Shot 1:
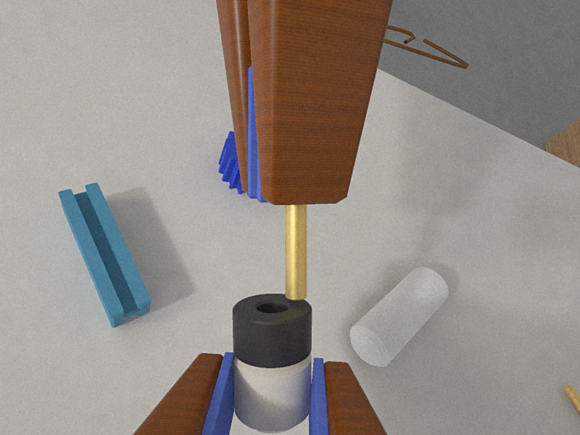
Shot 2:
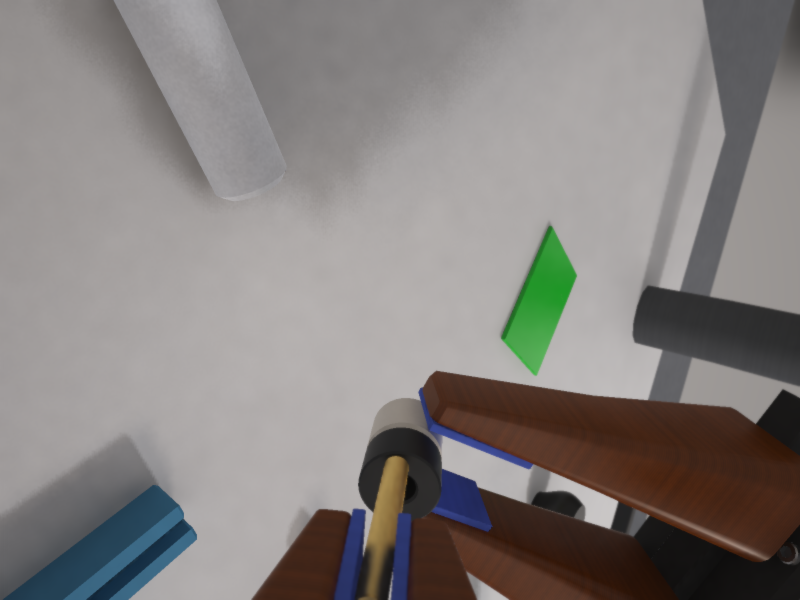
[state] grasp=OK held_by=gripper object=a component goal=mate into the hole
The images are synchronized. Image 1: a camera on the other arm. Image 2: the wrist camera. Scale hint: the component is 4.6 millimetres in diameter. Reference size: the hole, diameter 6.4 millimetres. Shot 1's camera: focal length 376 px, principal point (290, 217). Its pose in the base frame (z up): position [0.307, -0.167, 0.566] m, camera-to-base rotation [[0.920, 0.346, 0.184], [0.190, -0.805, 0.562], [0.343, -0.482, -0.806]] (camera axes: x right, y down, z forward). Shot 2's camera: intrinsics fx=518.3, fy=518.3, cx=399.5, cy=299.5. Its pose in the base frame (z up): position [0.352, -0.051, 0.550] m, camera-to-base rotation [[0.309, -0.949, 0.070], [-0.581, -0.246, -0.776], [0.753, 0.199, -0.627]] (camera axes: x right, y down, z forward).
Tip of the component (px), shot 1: (296, 297)
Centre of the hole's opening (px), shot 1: (272, 306)
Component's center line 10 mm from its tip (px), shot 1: (296, 251)
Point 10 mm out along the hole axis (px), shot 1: (272, 258)
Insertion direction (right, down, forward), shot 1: [0.00, 0.99, 0.14]
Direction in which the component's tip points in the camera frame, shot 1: [0.00, 0.99, 0.12]
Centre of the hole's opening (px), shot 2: (399, 488)
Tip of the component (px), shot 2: (396, 466)
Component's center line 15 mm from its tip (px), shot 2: (386, 520)
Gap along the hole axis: 1 mm
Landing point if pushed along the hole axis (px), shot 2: (397, 463)
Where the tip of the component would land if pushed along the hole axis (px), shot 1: (296, 301)

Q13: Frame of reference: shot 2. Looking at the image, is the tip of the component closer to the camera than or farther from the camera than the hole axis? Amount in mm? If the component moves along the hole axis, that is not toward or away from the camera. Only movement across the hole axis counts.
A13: 6 mm closer

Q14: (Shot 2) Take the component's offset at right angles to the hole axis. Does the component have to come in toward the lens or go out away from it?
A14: out

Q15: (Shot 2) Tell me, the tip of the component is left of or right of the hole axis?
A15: Left

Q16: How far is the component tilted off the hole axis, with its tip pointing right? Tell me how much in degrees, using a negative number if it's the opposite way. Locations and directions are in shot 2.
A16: 1
